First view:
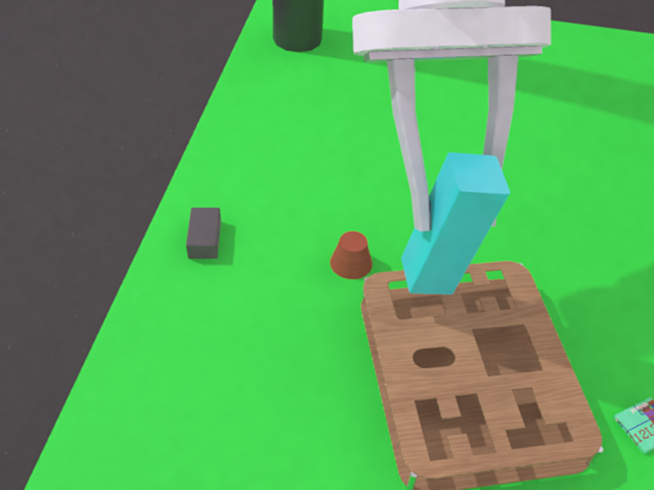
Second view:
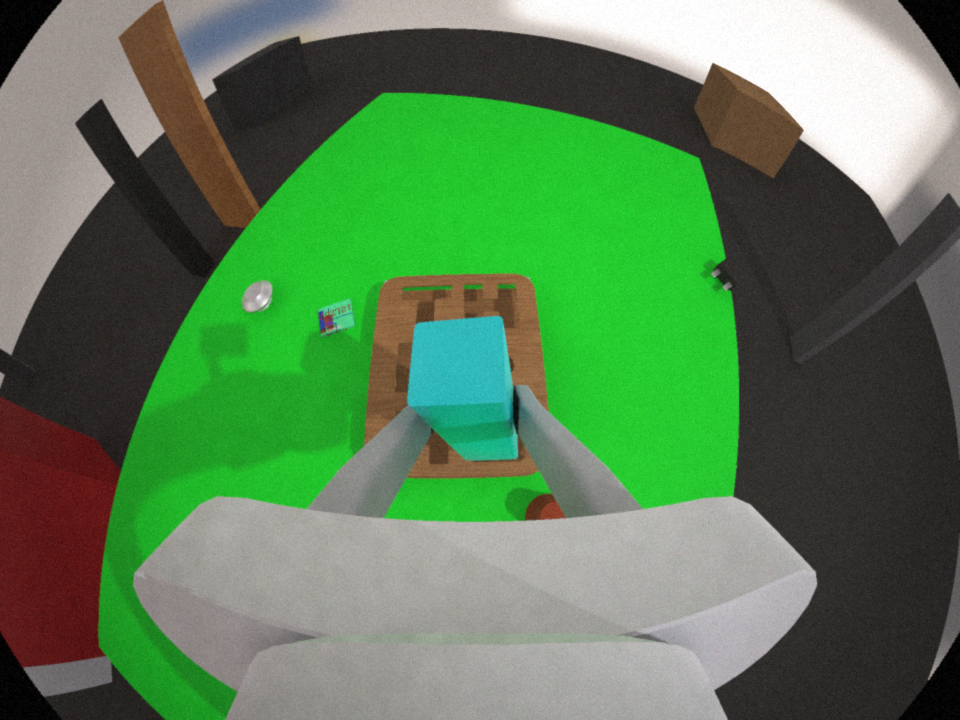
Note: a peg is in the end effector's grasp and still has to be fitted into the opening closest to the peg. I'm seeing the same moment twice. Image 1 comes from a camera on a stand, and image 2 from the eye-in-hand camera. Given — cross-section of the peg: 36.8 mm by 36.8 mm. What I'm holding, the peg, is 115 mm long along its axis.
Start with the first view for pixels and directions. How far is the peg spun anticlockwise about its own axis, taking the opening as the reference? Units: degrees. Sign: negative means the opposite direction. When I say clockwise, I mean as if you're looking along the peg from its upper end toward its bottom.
-1
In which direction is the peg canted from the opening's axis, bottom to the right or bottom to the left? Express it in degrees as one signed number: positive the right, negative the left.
-9
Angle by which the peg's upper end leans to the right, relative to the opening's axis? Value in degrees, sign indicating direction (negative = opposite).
9
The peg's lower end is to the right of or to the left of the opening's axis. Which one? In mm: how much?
5 mm right
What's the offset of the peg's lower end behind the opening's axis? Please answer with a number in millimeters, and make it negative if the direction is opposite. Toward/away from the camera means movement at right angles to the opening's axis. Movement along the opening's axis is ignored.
5
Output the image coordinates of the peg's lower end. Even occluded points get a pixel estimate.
(427, 275)
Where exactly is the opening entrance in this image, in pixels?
(416, 297)
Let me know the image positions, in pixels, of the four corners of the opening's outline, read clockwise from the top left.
(387, 281), (433, 276), (446, 314), (397, 319)
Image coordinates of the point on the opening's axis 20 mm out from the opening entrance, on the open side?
(419, 281)
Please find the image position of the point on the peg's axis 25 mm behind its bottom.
(436, 255)
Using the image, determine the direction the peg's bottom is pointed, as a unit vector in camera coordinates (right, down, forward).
[-0.21, 0.63, 0.74]
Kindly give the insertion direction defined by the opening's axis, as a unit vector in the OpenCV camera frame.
[-0.05, 0.67, 0.74]
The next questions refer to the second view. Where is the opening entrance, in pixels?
(497, 435)
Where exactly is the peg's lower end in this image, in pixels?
(490, 433)
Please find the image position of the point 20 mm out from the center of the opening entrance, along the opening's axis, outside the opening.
(499, 430)
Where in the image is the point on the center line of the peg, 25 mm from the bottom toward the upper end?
(485, 424)
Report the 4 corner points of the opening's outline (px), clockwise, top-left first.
(470, 411), (521, 409), (524, 460), (471, 462)
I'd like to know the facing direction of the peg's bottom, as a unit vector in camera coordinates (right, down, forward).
[0.14, 0.45, 0.88]
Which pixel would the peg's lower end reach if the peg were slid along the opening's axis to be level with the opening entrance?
(489, 440)
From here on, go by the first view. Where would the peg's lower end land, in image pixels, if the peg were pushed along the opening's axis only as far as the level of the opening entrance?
(422, 293)
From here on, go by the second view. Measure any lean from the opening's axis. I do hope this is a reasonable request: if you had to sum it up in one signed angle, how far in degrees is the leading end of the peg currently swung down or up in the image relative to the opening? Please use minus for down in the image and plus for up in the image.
-3°
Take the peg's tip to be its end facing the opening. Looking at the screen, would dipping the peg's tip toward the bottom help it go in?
No
